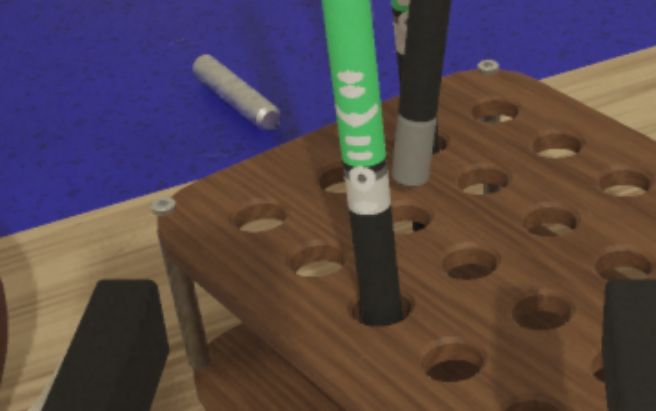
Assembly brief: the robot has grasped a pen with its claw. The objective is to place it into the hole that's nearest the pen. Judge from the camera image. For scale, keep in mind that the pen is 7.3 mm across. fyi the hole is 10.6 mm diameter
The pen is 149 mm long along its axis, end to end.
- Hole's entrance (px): (403, 216)
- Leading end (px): (409, 179)
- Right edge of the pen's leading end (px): (423, 180)
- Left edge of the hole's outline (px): (376, 218)
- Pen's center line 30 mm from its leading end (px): (426, 38)
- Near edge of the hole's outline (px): (404, 231)
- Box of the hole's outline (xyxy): [376, 201, 429, 231]
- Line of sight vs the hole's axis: 57°
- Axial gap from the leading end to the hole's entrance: 8.5 mm
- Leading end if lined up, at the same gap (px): (399, 179)
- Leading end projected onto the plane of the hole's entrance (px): (413, 216)

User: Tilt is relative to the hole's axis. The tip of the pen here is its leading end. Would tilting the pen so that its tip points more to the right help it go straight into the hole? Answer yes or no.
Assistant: yes

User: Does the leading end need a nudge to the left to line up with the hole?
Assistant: Yes

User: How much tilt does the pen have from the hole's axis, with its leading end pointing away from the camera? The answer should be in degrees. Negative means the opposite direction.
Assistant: 1
